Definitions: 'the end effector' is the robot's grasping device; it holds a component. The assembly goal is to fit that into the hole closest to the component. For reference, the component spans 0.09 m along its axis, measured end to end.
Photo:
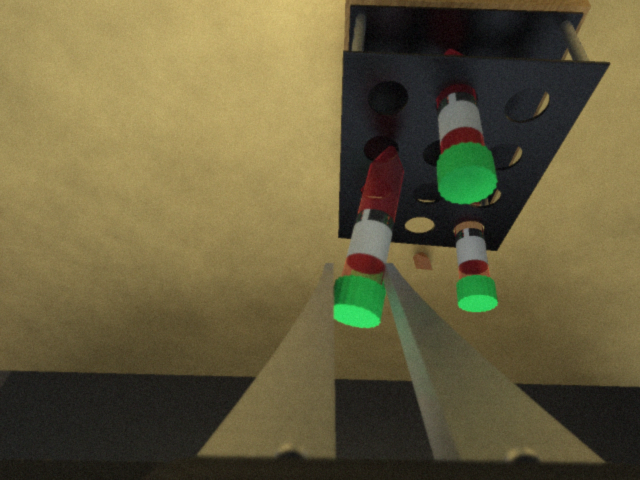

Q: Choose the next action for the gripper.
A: Swing the component's tail end 8° right and 2° towards the camera, pivoting on its leading end. Move the component 5.1 mm left and 2.9 mm away from the camera. Then guide it straight in.
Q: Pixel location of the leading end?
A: (391, 148)
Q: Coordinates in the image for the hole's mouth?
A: (381, 149)
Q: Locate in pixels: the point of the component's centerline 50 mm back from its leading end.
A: (372, 230)
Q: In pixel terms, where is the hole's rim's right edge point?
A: (398, 149)
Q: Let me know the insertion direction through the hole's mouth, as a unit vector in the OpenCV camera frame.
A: [0.12, -0.81, 0.58]
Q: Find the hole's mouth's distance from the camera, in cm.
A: 20.9 cm
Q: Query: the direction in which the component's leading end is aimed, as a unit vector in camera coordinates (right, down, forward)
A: [0.25, -0.82, 0.52]
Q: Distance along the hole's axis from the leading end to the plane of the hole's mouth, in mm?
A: 2.6 mm
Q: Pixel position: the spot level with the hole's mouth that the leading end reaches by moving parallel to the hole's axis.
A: (391, 145)
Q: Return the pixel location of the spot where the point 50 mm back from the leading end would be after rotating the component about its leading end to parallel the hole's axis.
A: (389, 229)
